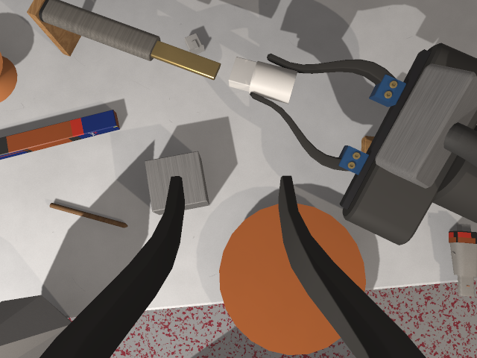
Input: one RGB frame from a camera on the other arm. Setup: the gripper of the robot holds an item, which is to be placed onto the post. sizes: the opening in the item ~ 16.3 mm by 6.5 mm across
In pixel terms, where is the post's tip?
[217, 71]

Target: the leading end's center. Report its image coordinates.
[232, 71]

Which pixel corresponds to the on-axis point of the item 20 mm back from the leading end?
[256, 78]

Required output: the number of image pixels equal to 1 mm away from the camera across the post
0.3

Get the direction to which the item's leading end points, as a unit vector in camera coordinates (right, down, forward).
[-0.96, -0.28, 0.08]

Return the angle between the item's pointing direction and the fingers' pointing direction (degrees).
10°

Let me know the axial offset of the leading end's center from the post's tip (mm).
11.1 mm

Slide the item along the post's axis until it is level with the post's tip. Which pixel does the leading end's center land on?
[219, 66]

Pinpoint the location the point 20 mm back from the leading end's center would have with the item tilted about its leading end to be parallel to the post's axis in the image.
[256, 80]

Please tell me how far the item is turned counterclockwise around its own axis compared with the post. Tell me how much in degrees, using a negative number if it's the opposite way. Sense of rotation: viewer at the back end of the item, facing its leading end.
2

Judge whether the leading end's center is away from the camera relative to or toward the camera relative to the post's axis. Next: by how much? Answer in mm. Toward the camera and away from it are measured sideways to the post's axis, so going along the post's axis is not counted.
Can't tell exactly from this view: probably between 4.0 mm toward and 11.0 mm away. A closer look or another angle would help.

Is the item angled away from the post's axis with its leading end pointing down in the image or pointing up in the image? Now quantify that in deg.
down, 5°

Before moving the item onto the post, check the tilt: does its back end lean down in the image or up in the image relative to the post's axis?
up

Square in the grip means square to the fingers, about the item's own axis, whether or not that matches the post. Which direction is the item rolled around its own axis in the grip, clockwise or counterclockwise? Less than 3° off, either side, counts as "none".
clockwise

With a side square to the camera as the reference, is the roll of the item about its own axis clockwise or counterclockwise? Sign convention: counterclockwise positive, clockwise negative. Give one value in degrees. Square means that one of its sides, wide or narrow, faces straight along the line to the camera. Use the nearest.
-26
